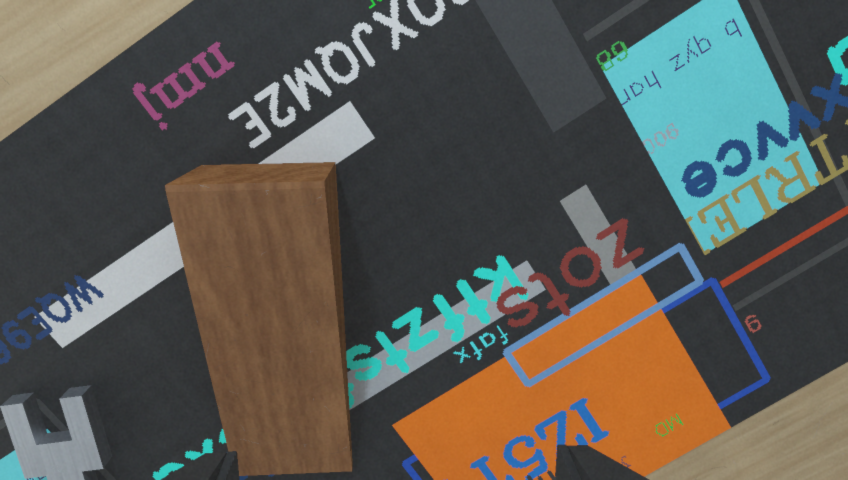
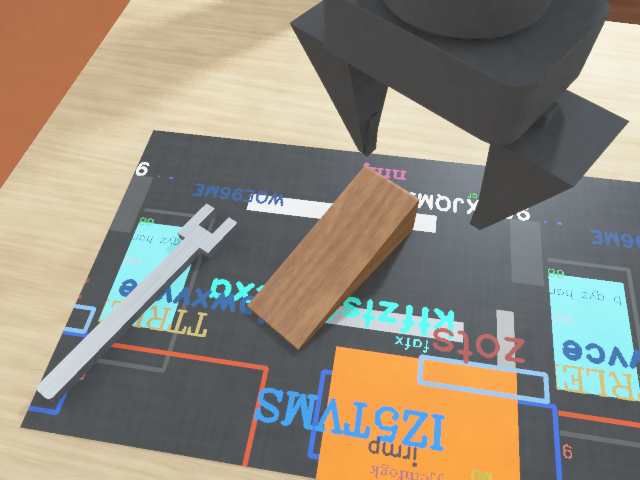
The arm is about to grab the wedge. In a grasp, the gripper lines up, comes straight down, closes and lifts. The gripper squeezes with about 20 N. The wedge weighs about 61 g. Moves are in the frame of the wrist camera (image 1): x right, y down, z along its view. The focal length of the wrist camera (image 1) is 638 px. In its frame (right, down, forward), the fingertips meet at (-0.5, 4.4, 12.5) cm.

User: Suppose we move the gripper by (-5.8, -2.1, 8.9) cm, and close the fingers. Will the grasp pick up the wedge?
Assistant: No

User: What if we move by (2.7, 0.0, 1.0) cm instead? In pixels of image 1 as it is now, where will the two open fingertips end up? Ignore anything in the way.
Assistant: (380, 450) and (671, 444)

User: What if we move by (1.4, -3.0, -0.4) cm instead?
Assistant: (306, 313) and (632, 310)

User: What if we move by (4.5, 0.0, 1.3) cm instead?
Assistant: (465, 444) and (748, 438)
